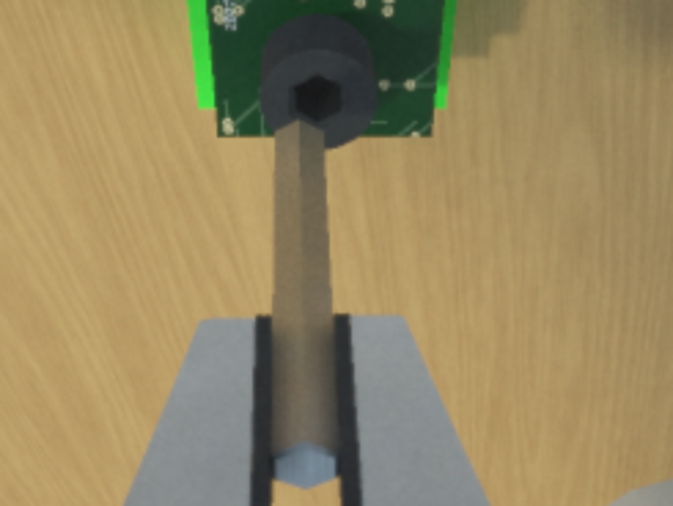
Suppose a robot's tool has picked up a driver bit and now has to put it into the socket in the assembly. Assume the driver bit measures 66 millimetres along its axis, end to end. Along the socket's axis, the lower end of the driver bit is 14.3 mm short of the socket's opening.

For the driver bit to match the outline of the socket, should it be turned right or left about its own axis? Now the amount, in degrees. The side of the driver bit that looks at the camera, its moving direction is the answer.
0°
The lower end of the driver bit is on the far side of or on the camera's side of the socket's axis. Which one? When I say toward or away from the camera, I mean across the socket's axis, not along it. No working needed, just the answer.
camera's side
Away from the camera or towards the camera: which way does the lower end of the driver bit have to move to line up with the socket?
away
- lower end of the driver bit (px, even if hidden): [299, 141]
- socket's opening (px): [318, 102]
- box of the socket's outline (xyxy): [294, 79, 342, 123]
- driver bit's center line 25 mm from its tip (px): [301, 241]
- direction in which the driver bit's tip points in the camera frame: [-0.07, -0.71, 0.70]
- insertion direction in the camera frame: [-0.07, -0.71, 0.70]
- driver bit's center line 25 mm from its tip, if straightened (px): [301, 241]
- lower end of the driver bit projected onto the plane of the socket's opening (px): [298, 94]
